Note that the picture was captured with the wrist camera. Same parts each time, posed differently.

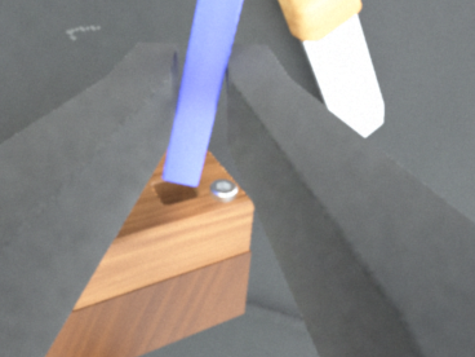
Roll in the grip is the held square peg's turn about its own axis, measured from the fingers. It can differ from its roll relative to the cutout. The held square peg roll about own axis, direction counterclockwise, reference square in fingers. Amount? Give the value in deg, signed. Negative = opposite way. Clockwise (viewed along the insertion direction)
-3.7
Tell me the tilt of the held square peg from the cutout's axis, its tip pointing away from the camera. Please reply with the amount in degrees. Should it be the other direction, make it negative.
5.8
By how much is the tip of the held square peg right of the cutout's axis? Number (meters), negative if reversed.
0.0014
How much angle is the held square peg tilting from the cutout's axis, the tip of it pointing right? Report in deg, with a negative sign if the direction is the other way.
-7.7
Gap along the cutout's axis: 0.0079 m

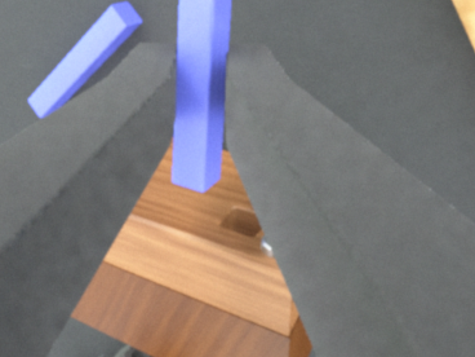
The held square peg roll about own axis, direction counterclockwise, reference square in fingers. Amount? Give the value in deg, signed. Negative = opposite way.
-28.5
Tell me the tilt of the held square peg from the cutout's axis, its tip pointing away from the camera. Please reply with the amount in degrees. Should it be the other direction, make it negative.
-1.4
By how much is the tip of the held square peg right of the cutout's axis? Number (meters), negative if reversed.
-0.0110
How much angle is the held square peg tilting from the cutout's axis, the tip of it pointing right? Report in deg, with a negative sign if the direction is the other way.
-1.3
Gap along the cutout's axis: 0.0107 m

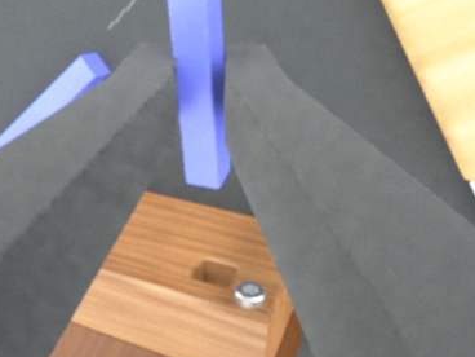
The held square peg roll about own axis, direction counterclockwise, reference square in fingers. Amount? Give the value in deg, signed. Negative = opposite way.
-20.1
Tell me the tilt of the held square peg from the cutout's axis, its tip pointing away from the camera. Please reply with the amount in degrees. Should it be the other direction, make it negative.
15.9
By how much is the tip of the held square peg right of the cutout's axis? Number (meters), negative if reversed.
-0.0031
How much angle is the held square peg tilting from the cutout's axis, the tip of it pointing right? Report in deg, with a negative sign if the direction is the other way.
6.6
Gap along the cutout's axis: 0.0217 m

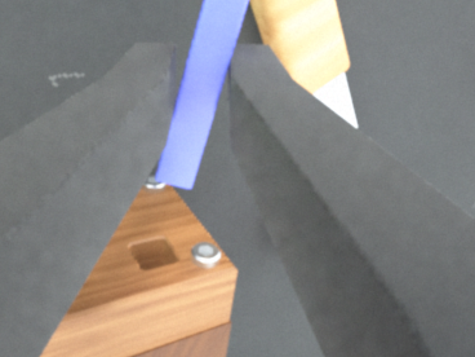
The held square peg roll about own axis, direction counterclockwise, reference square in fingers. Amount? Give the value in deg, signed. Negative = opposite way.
-0.2
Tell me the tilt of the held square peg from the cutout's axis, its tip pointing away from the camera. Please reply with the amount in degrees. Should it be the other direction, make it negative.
1.1
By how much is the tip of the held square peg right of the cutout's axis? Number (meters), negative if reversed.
0.0027
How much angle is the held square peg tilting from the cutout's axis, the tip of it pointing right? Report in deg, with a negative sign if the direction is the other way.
-8.3
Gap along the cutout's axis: 0.0186 m

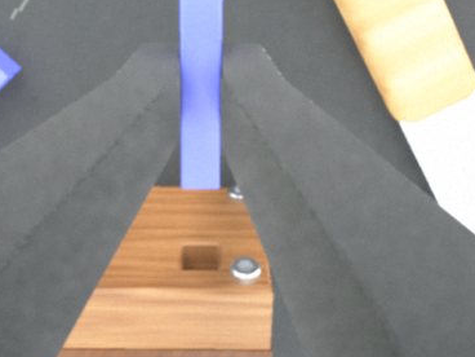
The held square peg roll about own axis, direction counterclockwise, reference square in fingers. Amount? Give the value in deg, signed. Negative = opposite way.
0.0
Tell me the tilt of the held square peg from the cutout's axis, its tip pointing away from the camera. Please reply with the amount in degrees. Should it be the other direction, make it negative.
0.0
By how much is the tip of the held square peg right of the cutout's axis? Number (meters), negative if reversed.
0.0000
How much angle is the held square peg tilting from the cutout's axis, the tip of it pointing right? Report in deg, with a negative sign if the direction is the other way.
0.0
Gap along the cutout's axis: 0.0197 m

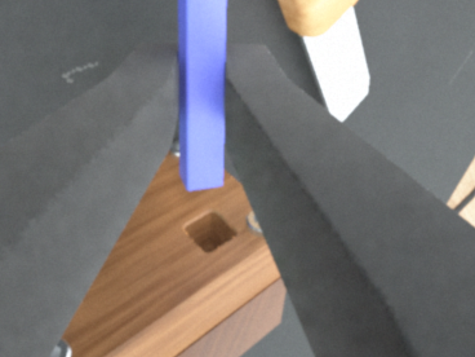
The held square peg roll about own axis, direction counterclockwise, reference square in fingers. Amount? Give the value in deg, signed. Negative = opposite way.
16.6
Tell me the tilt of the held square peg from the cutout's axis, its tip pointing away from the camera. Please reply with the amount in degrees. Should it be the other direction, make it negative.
-14.0
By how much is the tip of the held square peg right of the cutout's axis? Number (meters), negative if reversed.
-0.0026
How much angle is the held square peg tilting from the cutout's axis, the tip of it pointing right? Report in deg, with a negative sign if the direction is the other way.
1.7
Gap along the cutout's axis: 0.0123 m

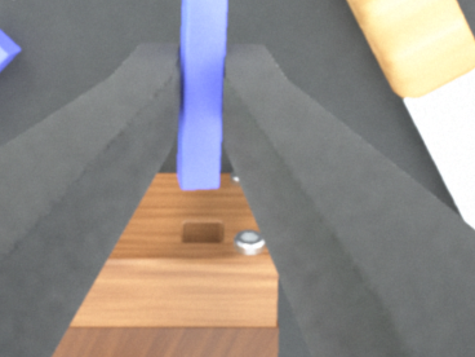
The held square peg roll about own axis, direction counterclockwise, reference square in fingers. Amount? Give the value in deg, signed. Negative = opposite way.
10.8
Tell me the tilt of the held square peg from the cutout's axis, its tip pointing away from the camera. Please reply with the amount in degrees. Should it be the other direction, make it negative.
-1.4
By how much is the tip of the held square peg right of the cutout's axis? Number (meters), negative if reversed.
-0.0010
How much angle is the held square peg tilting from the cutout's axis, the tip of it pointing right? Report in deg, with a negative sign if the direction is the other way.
-2.1
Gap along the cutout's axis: 0.0127 m

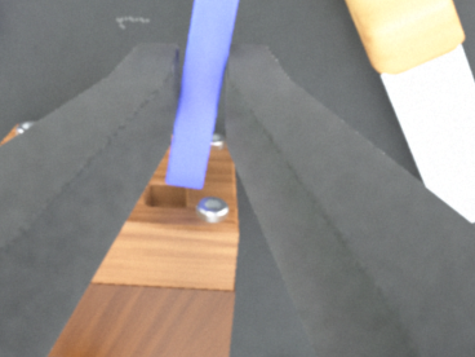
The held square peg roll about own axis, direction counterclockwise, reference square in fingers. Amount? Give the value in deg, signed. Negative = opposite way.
-0.4
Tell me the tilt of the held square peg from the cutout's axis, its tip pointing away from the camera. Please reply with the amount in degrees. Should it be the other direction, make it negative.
3.2
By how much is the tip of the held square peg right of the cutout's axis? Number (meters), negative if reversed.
0.0036
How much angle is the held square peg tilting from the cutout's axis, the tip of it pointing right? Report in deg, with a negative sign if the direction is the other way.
-5.6
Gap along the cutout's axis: 0.0044 m
